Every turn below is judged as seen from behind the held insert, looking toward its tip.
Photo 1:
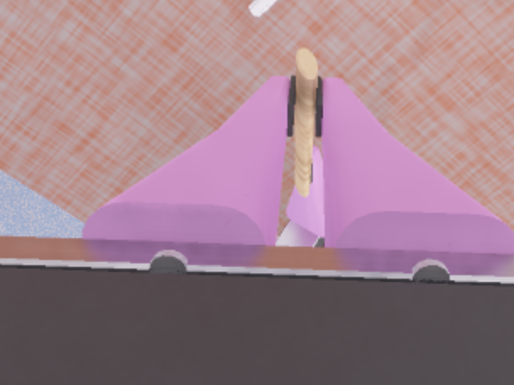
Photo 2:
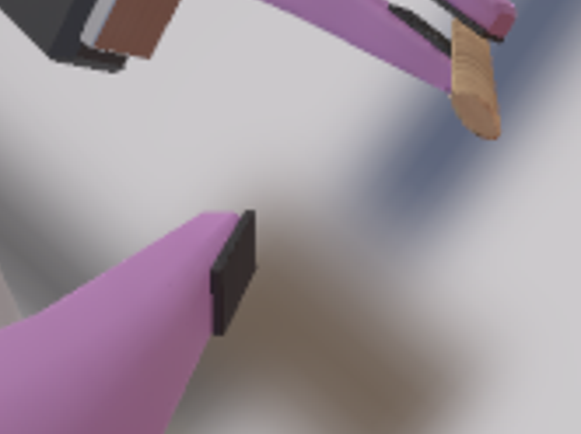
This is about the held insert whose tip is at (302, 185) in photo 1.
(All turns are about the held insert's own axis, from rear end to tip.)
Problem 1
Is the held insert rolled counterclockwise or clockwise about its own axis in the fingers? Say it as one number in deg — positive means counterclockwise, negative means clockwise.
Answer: 16

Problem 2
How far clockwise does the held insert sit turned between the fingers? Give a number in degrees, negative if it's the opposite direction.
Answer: -16
